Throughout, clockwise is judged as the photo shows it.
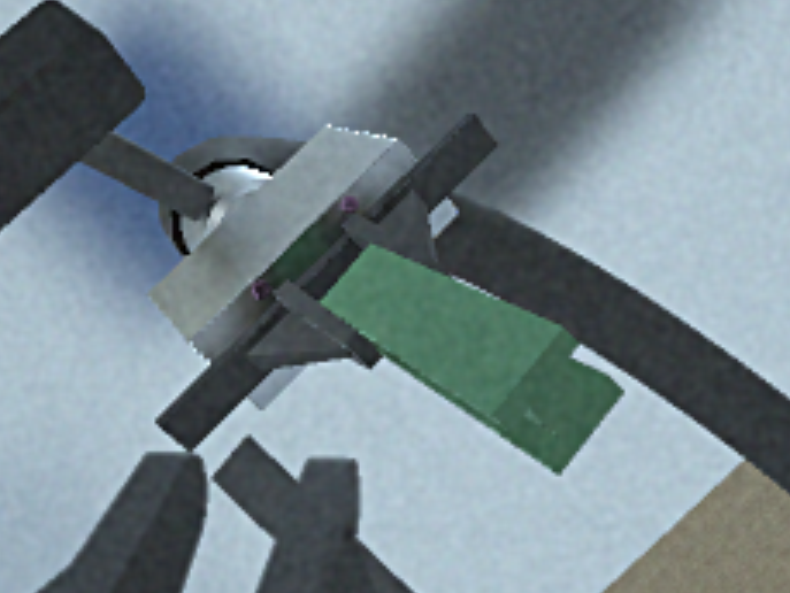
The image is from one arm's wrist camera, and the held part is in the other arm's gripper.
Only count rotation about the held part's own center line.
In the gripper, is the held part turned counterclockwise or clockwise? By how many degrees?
counterclockwise, 4.7°

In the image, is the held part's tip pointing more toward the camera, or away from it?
toward
